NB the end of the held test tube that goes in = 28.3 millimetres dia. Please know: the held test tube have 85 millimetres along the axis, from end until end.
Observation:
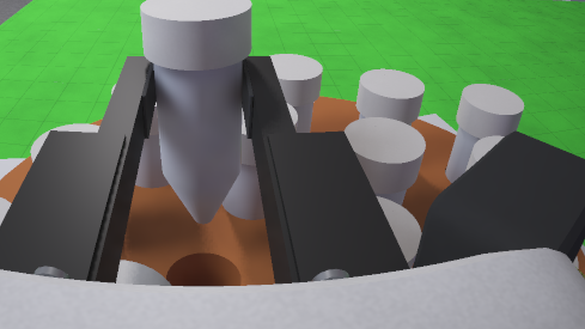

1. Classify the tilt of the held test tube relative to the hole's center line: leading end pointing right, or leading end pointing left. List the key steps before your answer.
Leading end at (203, 217)
50 mm back along its center line: (199, 106)
If it were straight, that would be at (203, 107)
The difference has a component of 4.1 px left
At about 3.02 px/mm, that's 4.1 / 3.02 = 1.4 mm
Its back end leans asin(1.4 / 50) = 2° that way, so its leading end points right
So: right
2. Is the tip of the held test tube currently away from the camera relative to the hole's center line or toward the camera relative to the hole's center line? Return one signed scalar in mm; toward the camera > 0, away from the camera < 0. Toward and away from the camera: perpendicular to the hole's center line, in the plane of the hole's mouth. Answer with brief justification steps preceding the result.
Leading end at (203, 217), hole at (203, 279)
Gap along the axis ≈ 19.7 mm
Pushed straight in, it lands at (203, 251)
Its miss has a component of 28.0 px away from the camera
Scale that way ≈ 1.82 px/mm
Offset = 28.0 / 1.82 = 15.4 mm
So: -15.4
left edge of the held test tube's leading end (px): (194, 218)
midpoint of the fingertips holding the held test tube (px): (198, 76)
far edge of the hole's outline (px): (203, 252)
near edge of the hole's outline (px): (203, 308)
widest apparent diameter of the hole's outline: 75 px
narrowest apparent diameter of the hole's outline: 55 px
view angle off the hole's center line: 39 deg
